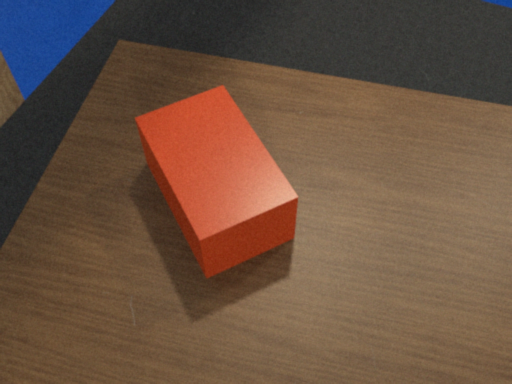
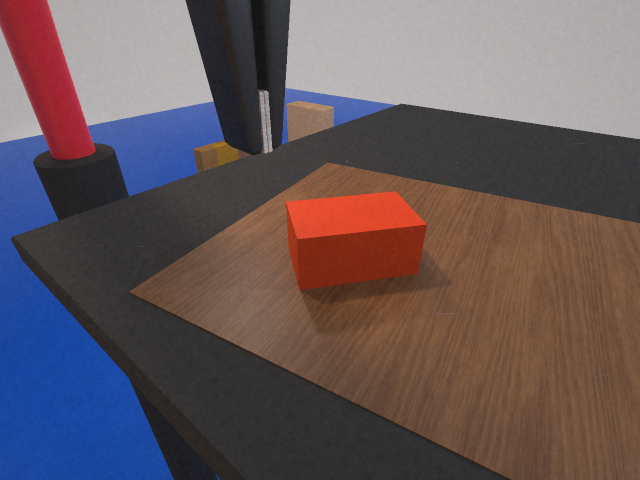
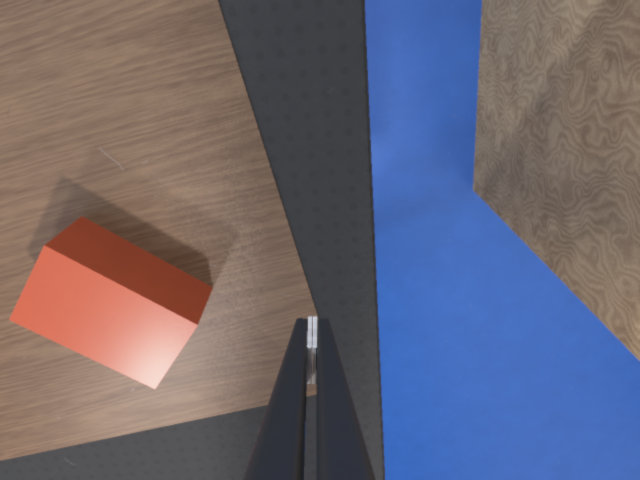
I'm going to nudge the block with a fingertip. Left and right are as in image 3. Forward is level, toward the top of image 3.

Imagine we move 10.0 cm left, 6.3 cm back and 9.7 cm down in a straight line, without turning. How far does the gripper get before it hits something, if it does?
About 14.2 cm
